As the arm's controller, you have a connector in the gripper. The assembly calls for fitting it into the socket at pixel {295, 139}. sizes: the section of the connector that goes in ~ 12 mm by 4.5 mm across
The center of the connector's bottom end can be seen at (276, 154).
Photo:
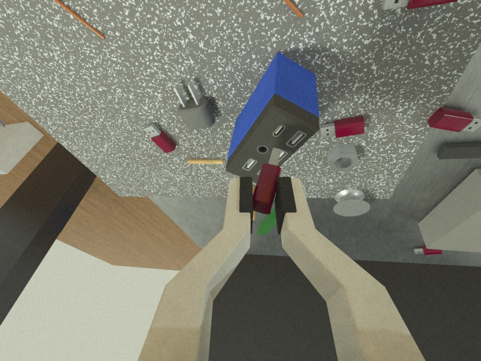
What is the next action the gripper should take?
Tilt the connector's tail end 10 degrees right and 5 degrees closer to the camera, pivoting on its tip. Turn it 27 degrees clockwise, as seen from its tail end. Shift the connector 11 mm right and 3 mm farther from the camera. Then push it straight in.
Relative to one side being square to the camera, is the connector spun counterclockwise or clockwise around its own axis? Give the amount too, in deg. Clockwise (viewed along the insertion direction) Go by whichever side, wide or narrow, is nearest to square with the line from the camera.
5 degrees counterclockwise
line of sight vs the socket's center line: 43 degrees
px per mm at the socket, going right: 1.7
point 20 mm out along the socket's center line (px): (296, 164)
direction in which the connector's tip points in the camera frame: [0.29, -0.83, 0.47]
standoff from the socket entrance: 15 mm
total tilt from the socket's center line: 11 degrees
